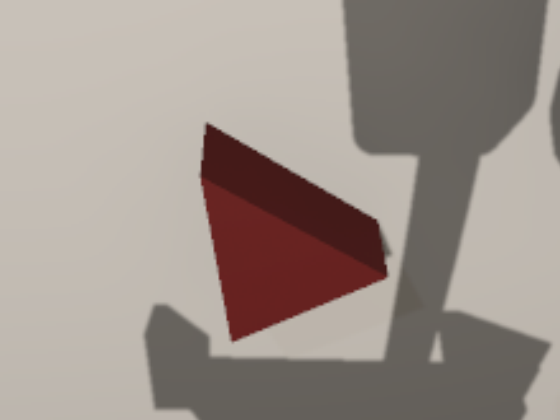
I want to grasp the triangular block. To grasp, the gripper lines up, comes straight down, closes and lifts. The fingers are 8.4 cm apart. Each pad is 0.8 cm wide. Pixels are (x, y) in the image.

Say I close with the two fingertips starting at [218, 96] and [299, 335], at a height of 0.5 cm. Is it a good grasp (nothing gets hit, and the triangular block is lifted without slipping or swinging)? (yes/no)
yes
